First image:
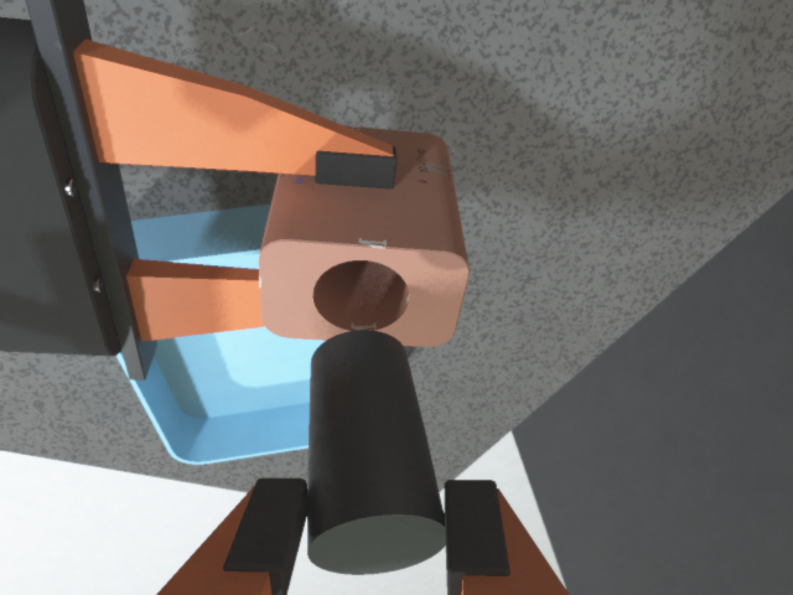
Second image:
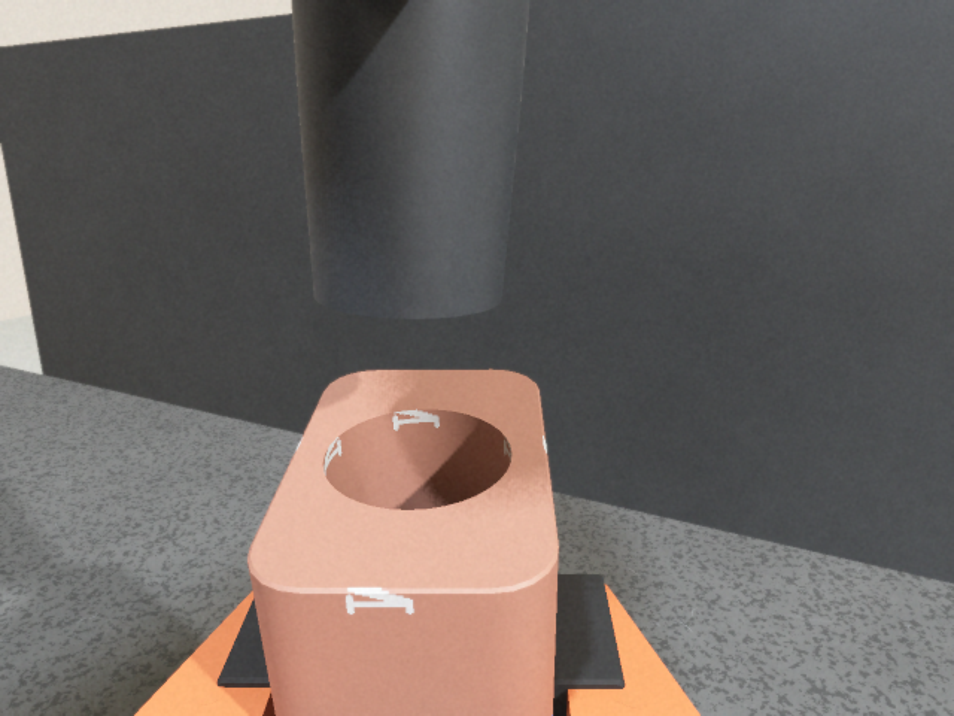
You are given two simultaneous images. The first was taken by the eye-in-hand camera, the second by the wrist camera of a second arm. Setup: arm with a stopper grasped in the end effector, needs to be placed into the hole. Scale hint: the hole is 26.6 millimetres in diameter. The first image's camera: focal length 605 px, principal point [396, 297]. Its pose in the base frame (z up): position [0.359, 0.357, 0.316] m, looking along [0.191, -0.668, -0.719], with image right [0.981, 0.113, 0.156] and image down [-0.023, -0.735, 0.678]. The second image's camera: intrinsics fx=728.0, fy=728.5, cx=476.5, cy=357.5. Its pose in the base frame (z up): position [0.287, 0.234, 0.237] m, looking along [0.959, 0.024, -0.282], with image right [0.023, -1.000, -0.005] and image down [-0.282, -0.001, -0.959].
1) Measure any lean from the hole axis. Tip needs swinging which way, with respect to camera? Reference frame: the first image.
Away from the camera.
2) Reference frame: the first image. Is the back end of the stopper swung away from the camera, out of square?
Yes
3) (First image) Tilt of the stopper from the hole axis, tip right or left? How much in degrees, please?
Left, 6 degrees
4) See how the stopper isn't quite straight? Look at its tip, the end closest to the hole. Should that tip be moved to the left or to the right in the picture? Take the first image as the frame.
Right
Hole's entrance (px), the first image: [361, 297]
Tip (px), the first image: [359, 362]
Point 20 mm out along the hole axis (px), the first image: [359, 351]
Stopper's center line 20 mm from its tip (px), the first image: [366, 432]
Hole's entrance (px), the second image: [418, 453]
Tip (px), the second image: [408, 295]
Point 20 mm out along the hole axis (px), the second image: [410, 321]
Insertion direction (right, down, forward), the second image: [0.02, 0.91, 0.41]
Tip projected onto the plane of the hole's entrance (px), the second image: [418, 453]
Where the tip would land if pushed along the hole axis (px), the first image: [361, 297]
